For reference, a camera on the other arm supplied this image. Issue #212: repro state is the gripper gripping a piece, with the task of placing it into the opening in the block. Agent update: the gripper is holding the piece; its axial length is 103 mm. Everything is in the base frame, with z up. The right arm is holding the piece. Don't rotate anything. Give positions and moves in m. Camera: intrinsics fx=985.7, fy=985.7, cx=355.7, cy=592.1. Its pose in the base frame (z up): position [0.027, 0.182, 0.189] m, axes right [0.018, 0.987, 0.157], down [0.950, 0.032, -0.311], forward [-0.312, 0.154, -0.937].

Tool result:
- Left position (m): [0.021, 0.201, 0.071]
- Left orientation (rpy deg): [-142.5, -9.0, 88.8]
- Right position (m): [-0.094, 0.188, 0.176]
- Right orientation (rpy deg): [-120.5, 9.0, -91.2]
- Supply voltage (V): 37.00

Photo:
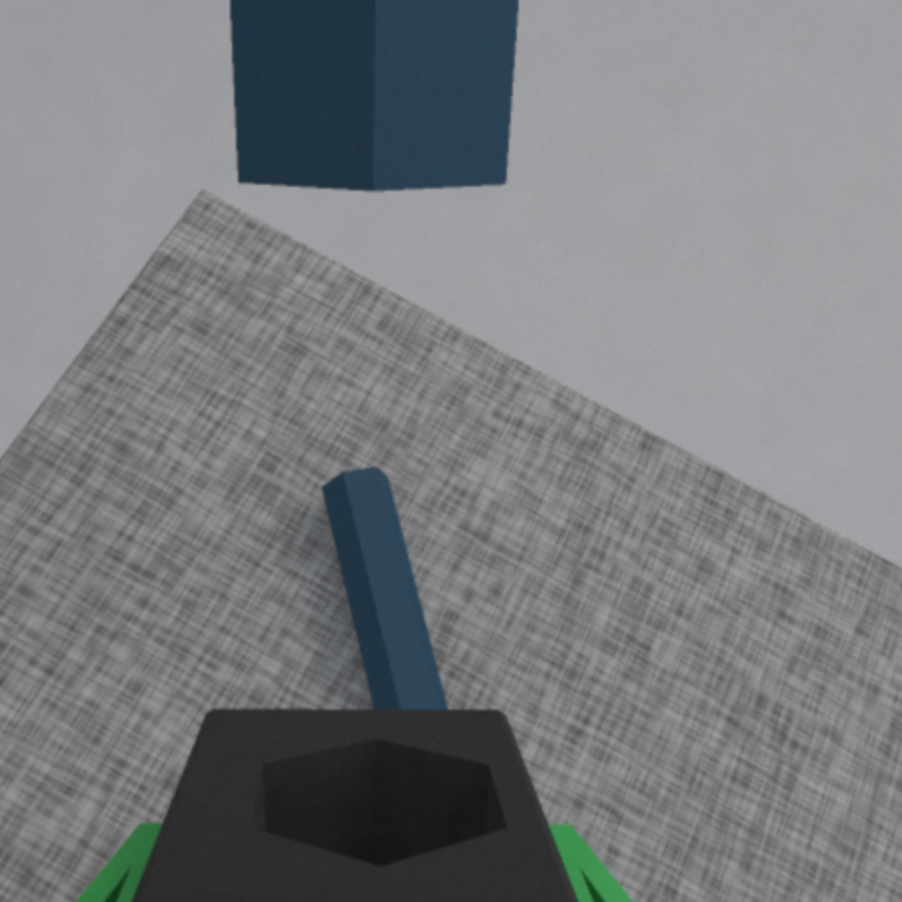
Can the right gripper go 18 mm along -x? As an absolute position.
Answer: [-0.112, 0.188, 0.176]
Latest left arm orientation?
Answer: [-142.5, -9.0, 88.8]
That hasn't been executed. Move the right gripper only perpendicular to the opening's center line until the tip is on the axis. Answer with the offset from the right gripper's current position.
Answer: [0.000, 0.001, 0.001]
